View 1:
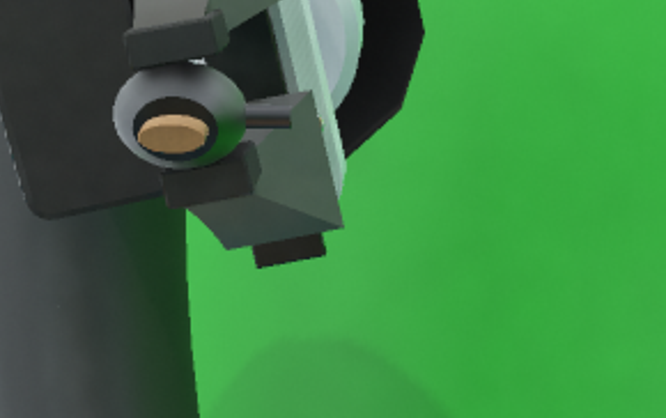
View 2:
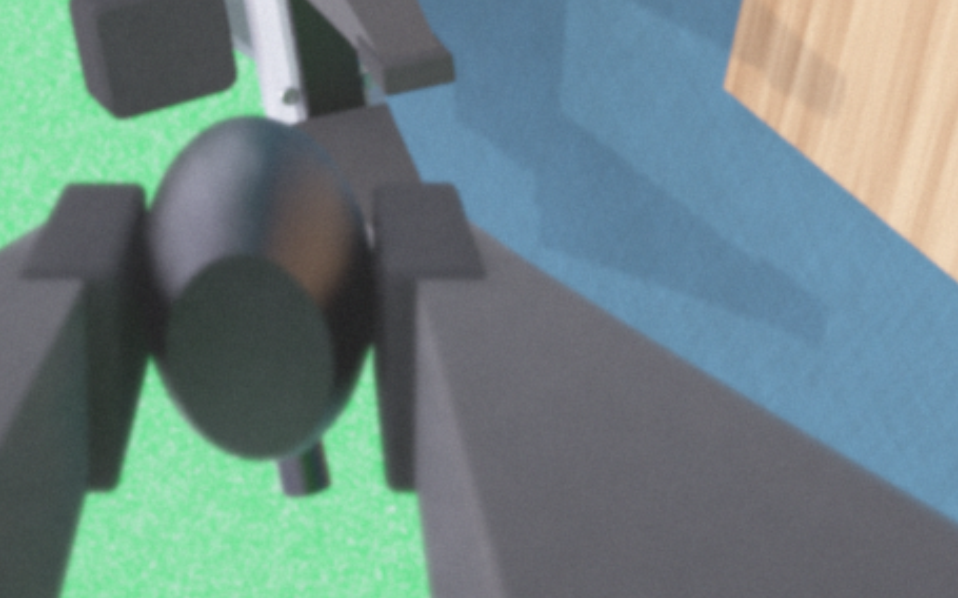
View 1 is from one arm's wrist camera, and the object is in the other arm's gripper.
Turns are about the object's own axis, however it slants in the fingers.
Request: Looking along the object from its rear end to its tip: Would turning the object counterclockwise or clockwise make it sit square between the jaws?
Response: clockwise
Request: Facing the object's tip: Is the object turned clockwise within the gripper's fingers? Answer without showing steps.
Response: yes
